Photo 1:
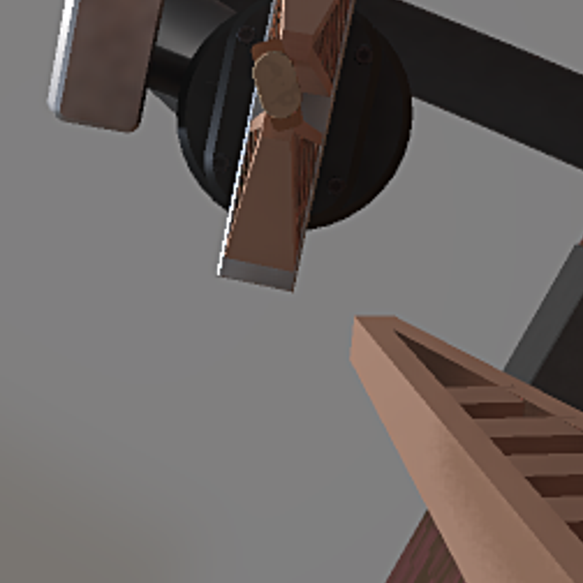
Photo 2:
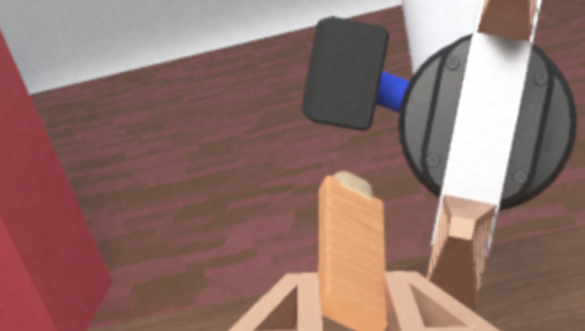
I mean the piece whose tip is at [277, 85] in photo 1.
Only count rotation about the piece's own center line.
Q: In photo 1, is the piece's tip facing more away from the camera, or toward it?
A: toward
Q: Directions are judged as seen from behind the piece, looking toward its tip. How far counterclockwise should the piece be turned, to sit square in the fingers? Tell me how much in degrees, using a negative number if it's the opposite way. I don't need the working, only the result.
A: 27
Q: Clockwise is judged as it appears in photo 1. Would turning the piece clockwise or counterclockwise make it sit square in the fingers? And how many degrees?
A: 27° clockwise
